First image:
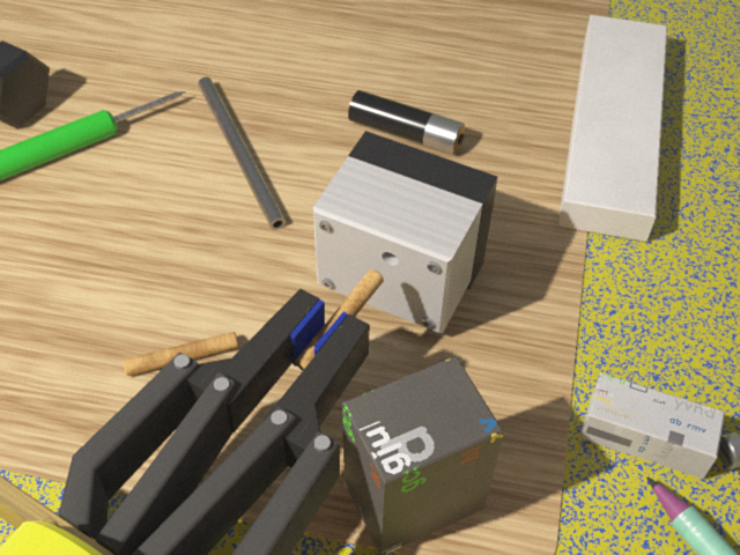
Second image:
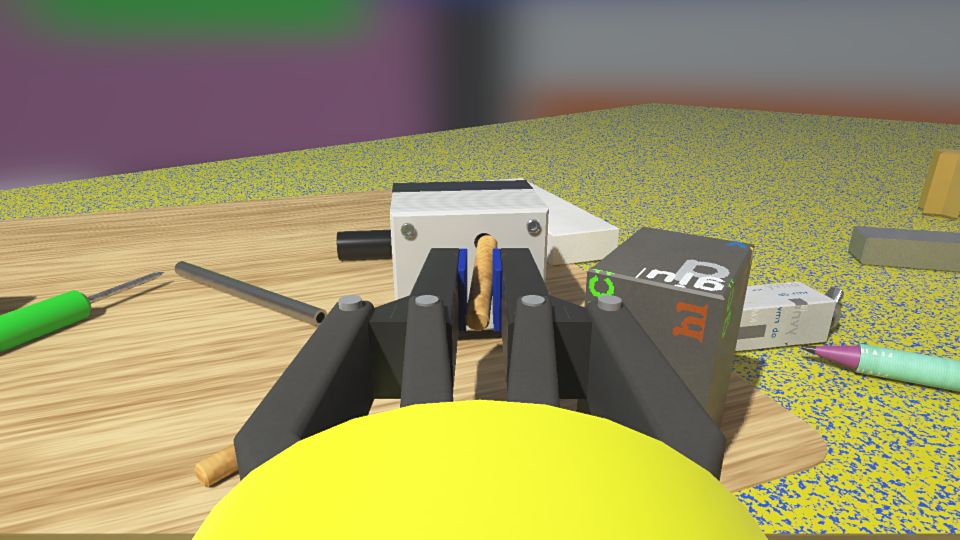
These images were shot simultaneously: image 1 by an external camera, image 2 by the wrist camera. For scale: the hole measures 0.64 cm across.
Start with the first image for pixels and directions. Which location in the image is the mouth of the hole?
(390, 258)
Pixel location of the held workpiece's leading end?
(377, 274)
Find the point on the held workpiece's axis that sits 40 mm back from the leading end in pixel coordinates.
(304, 364)
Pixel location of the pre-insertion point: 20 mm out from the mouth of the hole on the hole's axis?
(364, 300)
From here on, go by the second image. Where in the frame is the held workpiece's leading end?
(487, 243)
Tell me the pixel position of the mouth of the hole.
(483, 242)
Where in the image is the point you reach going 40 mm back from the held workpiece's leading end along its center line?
(477, 318)
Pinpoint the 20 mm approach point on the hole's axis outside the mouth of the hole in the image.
(491, 263)
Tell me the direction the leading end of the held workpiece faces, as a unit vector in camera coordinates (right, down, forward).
[0.08, -0.51, 0.85]
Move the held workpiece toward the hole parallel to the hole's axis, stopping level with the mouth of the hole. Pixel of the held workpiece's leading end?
(483, 233)
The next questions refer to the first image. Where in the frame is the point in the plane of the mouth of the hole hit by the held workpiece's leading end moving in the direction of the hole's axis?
(390, 253)
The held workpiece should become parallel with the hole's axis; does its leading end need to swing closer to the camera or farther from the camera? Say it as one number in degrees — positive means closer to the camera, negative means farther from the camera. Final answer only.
-13
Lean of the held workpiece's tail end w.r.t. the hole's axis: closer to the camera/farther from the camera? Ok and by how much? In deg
Farther, 13°
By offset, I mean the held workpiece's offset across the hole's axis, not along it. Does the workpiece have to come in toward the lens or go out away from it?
out
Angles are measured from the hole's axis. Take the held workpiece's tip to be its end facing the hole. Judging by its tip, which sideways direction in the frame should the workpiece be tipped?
Left
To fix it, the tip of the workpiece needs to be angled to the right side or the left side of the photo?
It needs to be angled to the left side.
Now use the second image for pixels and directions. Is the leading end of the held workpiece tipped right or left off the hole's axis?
Right
